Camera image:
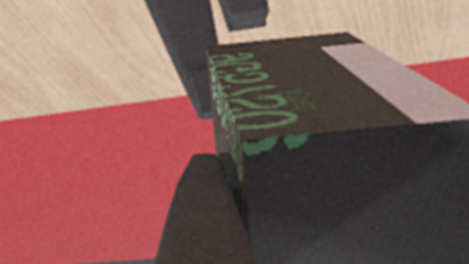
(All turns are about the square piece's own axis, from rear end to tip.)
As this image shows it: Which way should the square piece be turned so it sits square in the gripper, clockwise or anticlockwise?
clockwise

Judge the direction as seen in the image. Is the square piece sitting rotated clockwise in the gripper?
no

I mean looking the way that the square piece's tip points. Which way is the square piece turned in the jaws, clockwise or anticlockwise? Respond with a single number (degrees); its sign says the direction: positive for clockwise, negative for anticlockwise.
-6

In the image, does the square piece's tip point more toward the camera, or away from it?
away
